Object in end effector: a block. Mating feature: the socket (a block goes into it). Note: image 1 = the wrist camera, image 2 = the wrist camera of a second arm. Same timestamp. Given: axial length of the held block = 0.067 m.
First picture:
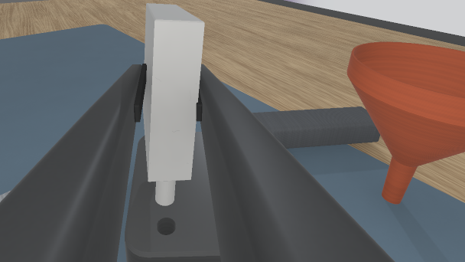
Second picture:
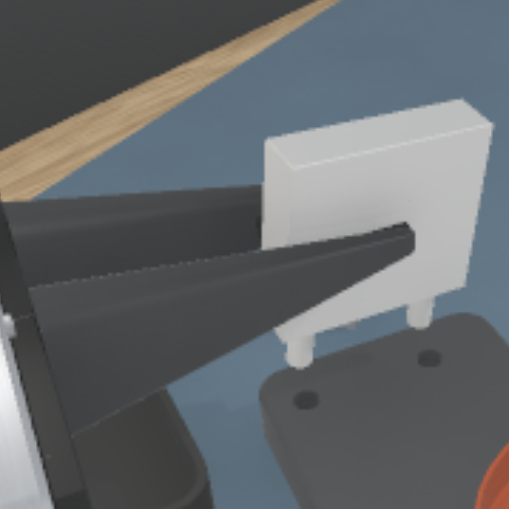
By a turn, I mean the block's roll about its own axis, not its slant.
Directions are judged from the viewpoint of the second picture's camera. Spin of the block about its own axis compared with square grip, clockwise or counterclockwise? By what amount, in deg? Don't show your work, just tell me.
Counterclockwise, 6°
